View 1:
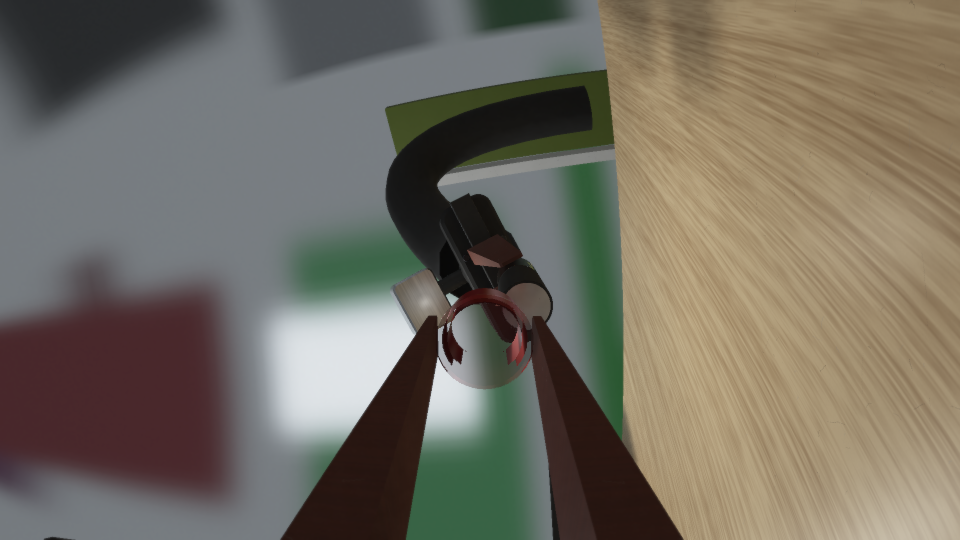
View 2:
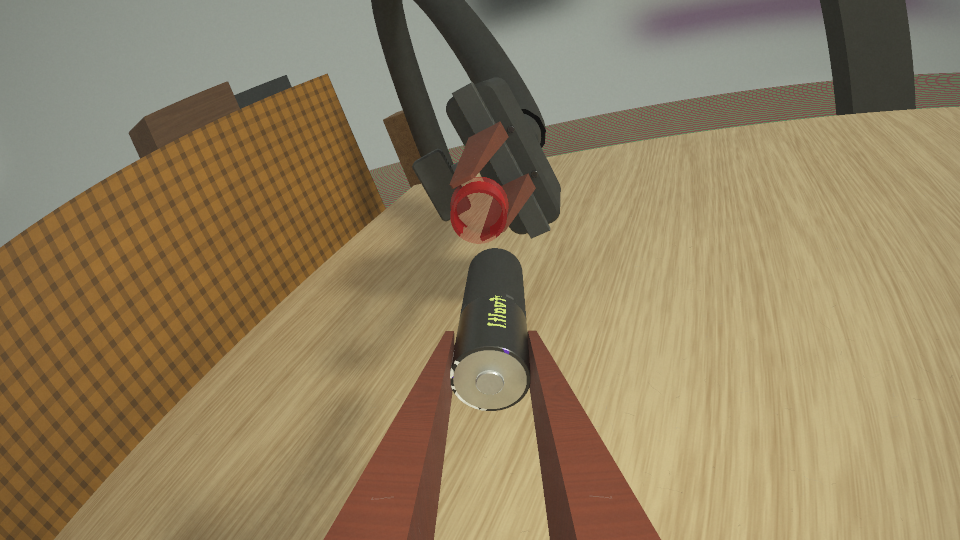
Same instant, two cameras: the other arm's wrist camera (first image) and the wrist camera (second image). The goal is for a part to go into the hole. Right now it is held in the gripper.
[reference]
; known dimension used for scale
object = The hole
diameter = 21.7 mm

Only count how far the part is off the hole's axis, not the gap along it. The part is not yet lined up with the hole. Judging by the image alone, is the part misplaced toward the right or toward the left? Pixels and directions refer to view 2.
Toward the right
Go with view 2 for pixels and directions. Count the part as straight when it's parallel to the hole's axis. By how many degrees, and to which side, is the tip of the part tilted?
2° to the right
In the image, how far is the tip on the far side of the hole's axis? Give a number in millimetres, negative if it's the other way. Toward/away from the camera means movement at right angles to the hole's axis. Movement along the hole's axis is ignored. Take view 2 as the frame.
15
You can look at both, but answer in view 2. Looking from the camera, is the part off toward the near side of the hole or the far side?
Far side
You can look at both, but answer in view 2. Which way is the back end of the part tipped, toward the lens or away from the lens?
Away from the lens
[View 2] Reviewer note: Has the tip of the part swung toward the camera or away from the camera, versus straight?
The tip has swung 2° toward the camera.
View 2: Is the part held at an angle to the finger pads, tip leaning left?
No
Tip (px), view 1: (526, 306)
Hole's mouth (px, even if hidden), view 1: (484, 325)
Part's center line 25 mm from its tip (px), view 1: (522, 293)
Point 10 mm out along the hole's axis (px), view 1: (484, 318)
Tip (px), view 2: (495, 273)
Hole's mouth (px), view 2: (478, 216)
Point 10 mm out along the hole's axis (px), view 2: (478, 223)
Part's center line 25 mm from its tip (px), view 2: (493, 302)
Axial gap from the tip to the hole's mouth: 29 mm
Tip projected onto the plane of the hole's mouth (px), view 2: (494, 248)
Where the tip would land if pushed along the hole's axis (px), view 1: (534, 323)
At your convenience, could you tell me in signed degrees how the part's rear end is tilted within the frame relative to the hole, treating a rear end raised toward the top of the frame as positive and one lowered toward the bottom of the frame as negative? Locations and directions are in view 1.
+2°
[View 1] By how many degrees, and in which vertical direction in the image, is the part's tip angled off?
2° down
